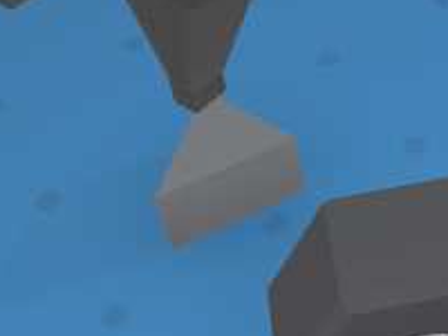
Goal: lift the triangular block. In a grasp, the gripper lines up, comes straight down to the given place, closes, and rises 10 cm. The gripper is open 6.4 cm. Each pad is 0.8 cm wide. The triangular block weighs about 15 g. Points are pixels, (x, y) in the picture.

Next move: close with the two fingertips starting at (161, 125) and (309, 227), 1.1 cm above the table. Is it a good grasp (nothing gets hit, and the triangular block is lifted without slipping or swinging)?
Yes.
